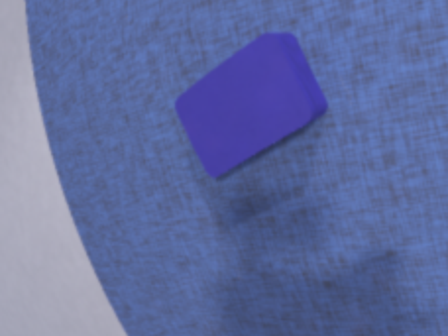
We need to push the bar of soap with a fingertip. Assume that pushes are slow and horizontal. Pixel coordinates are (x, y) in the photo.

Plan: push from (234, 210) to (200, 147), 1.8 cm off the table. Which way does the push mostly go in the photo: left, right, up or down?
up

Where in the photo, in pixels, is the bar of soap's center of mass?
(247, 105)

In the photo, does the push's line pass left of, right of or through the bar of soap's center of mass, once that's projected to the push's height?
Left of it

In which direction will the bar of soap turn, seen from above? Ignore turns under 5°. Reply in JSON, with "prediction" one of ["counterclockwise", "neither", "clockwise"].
{"prediction": "clockwise"}
